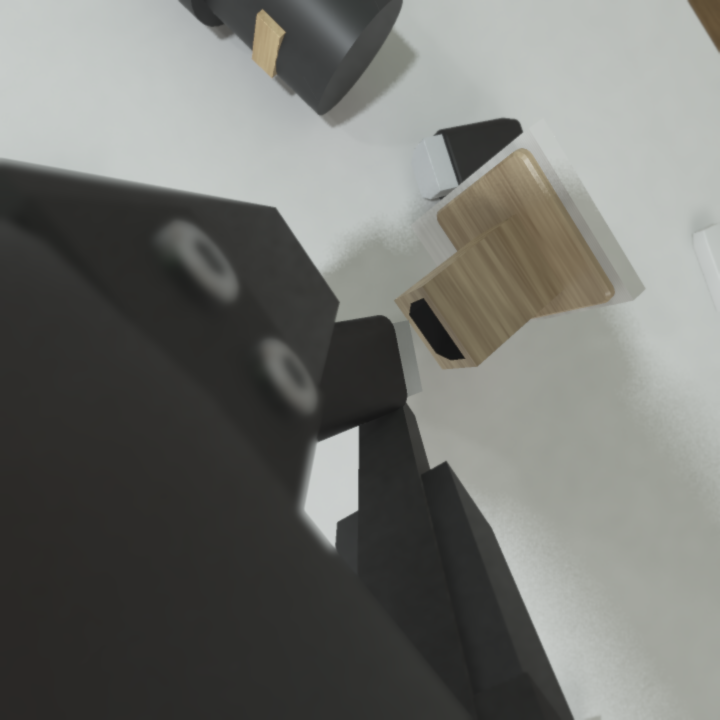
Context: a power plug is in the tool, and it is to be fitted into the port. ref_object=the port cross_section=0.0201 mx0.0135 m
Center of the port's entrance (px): [433, 331]
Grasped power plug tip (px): [398, 358]
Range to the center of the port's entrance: 12.8 cm
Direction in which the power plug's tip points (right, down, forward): [0.69, -0.18, 0.70]
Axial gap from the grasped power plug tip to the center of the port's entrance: 11.3 mm
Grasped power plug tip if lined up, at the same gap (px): [404, 355]
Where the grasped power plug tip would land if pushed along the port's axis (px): [426, 334]
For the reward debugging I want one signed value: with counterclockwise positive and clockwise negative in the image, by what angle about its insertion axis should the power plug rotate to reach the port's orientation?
9°
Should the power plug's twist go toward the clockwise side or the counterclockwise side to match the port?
counterclockwise
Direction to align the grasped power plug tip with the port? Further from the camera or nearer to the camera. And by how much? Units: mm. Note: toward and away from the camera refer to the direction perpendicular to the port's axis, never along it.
4.9 mm nearer
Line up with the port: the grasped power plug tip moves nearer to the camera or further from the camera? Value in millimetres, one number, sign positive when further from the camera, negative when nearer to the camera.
-4.9
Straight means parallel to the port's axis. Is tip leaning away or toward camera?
away
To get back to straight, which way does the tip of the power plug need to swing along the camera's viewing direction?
Toward the camera
